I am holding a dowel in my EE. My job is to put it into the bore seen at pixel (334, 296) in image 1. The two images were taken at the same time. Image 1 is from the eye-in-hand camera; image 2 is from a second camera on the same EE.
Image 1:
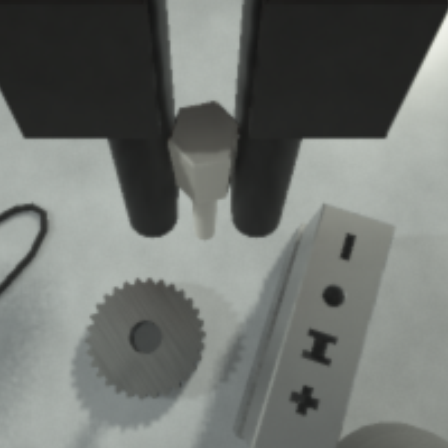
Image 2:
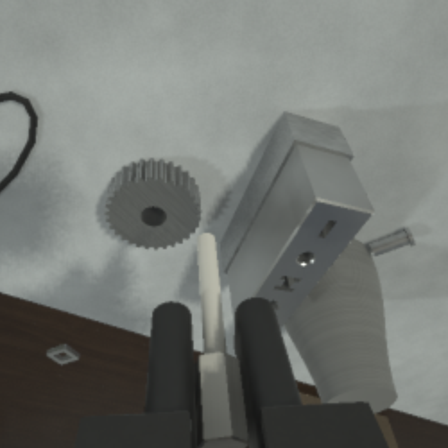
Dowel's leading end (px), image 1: (204, 230)
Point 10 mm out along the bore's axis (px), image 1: (342, 291)
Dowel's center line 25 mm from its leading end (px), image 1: (204, 205)
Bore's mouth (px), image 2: (305, 258)
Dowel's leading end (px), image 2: (206, 239)
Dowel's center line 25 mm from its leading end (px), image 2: (210, 299)
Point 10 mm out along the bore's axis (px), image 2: (311, 278)
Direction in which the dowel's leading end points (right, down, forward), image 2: [-0.05, -0.74, 0.67]
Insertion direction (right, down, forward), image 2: [-0.05, -0.74, 0.67]
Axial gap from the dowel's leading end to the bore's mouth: 6 mm
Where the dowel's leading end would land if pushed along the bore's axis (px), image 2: (205, 227)
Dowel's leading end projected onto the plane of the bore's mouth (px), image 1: (204, 234)
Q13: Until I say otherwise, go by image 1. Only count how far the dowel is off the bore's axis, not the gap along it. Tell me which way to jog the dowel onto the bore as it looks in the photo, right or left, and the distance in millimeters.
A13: Right, 38 millimeters
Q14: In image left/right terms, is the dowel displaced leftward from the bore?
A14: Yes
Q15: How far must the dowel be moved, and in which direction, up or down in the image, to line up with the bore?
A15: 18 mm down
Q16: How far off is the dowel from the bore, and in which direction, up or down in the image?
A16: 18 mm up
